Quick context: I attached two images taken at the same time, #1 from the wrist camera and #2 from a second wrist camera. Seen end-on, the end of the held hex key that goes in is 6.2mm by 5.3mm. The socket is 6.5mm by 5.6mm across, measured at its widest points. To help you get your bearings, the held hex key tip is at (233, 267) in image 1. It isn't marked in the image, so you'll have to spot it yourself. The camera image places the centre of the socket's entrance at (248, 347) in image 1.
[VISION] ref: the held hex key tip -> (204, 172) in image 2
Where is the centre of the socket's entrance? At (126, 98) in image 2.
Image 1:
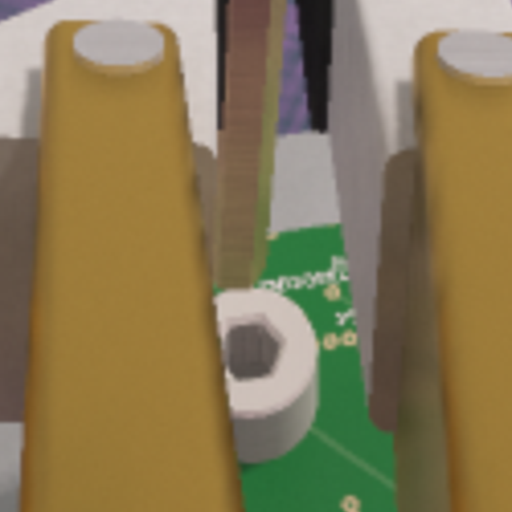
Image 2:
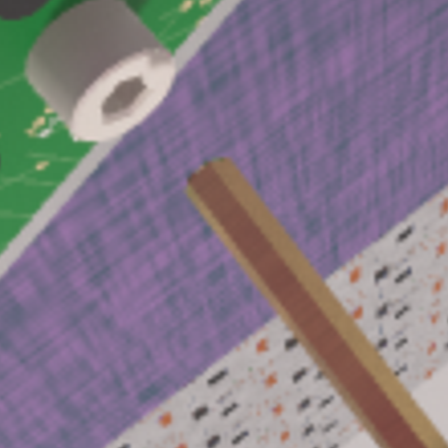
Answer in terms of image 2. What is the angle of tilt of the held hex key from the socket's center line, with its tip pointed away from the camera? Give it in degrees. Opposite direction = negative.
-5
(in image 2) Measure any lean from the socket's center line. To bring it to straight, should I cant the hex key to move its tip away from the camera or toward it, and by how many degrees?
Tip away from the camera, 5°
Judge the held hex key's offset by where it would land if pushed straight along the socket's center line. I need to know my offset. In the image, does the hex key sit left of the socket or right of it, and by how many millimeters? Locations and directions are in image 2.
Right of it, 1.1 mm
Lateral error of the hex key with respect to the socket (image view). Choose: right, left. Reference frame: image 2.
Right
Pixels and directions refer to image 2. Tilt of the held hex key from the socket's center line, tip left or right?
Right
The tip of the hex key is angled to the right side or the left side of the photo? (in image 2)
It is angled to the right side.
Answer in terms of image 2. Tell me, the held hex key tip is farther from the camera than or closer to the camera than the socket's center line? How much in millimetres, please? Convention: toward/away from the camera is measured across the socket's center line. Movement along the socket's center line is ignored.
Farther, 0.8 mm
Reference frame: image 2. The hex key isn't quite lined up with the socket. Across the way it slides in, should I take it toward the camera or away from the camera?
toward
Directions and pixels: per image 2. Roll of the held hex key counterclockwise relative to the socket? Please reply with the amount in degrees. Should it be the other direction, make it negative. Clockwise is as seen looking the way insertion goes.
-8
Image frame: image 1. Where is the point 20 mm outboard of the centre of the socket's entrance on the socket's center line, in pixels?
(241, 223)
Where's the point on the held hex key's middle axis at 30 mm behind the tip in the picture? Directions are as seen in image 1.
(248, 35)
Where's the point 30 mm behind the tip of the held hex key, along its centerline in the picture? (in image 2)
(374, 395)
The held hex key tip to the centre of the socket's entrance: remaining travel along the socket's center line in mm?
11.7 mm
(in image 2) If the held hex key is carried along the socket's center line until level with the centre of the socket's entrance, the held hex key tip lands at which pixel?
(136, 94)
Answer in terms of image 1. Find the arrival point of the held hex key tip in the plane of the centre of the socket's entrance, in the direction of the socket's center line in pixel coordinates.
(238, 338)
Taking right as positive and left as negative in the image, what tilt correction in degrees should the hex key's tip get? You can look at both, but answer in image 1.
5°
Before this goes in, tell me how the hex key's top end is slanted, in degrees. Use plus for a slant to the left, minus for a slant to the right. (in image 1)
-5°
